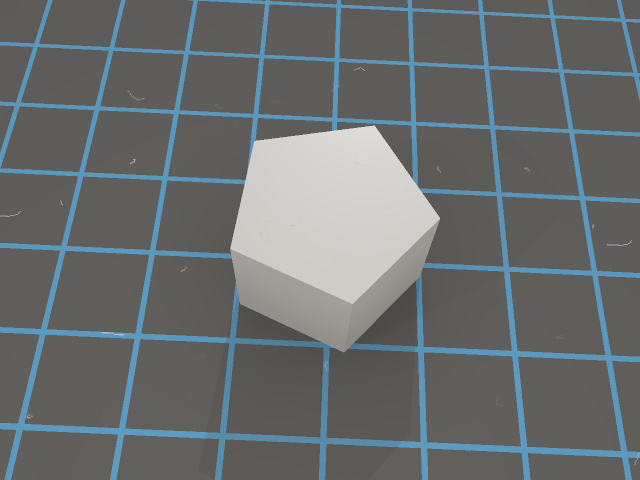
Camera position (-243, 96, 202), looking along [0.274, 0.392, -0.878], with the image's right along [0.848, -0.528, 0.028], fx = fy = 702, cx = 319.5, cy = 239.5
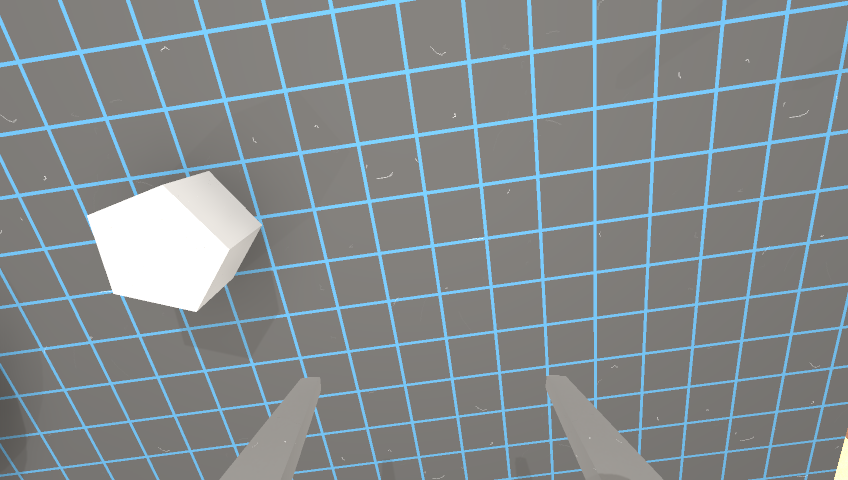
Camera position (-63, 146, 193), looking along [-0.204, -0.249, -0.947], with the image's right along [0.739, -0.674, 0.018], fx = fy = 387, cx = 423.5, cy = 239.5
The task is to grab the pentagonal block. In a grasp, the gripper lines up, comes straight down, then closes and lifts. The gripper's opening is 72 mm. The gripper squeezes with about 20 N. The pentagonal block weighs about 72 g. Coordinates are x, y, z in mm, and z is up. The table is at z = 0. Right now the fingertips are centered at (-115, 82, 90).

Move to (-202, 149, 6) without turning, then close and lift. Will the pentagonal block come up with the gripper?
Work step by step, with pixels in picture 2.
Open fingertips: (150, 293) and (287, 292)
Their height above the table: 6 mm
Way in: clear.
Between the pads: nothing. They close 3 mm to the side of it.
Answer: No.

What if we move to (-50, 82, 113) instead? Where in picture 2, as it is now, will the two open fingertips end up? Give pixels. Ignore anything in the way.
(490, 290) and (801, 288)

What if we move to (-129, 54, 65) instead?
(362, 402) and (539, 401)

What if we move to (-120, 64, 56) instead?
(363, 359) and (535, 358)

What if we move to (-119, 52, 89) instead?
(379, 439) and (587, 436)

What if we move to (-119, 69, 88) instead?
(341, 408) and (555, 406)

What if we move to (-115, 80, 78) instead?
(334, 363) and (539, 361)

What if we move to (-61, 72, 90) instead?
(468, 300) and (708, 299)

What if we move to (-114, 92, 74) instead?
(312, 333) and (515, 331)
